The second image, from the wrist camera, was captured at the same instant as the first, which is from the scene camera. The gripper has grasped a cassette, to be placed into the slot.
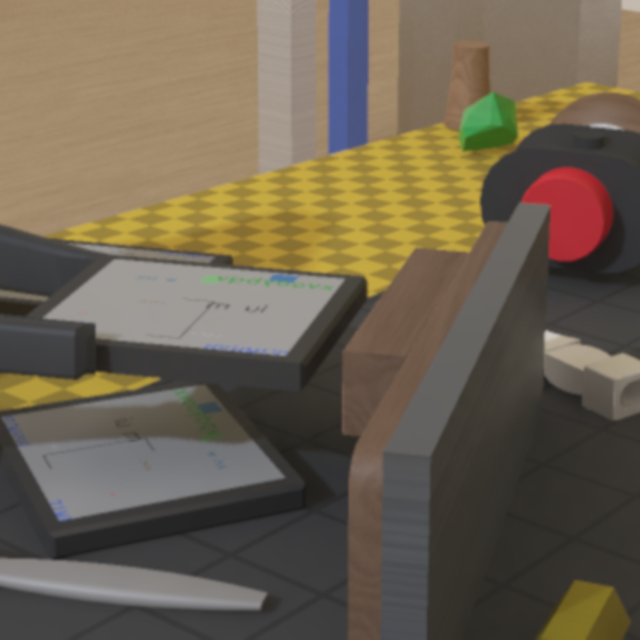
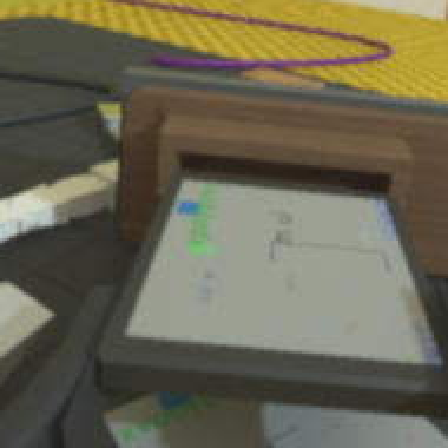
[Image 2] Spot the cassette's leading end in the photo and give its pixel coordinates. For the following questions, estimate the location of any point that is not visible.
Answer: x=282, y=193
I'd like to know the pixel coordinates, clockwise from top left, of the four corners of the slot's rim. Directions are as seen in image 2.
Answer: x=177, y=150, x=392, y=173, x=387, y=202, x=175, y=180
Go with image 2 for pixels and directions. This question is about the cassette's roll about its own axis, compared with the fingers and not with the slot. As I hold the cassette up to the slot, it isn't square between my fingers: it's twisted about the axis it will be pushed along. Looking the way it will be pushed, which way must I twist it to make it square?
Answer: Counterclockwise
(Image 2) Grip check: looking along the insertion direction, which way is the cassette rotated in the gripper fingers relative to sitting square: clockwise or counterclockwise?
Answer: Clockwise
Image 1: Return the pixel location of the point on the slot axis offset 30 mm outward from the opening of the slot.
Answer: x=251, y=321
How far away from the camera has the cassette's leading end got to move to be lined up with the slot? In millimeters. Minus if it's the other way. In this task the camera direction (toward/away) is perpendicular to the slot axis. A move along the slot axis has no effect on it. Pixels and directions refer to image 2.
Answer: 0
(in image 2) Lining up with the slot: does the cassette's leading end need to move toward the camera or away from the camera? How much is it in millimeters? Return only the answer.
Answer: 0 mm
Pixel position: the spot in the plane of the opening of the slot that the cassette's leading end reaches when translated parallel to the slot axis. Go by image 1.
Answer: x=381, y=334
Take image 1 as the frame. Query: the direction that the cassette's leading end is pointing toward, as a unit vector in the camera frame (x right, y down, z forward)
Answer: [0.99, 0.08, -0.12]
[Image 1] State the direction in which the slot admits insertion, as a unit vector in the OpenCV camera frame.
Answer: [0.99, 0.08, -0.12]
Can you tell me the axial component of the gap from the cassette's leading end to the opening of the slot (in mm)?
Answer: 10 mm
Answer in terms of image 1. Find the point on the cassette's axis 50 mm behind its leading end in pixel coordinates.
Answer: x=125, y=311
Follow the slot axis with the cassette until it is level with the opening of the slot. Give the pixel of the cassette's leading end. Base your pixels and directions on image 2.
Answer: x=282, y=177
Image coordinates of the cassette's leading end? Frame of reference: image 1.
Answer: x=338, y=330
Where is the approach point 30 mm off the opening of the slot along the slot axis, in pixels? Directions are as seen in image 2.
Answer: x=283, y=232
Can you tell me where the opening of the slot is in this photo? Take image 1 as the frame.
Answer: x=380, y=333
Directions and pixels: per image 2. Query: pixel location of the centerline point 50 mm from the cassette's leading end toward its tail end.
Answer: x=282, y=317
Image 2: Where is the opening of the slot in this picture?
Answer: x=283, y=177
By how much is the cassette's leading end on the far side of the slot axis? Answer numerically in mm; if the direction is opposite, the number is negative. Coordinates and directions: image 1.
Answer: 0
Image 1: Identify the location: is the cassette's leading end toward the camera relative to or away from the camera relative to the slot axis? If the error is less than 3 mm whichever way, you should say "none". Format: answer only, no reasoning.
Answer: none
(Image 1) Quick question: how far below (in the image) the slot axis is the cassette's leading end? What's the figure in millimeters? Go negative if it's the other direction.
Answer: 0
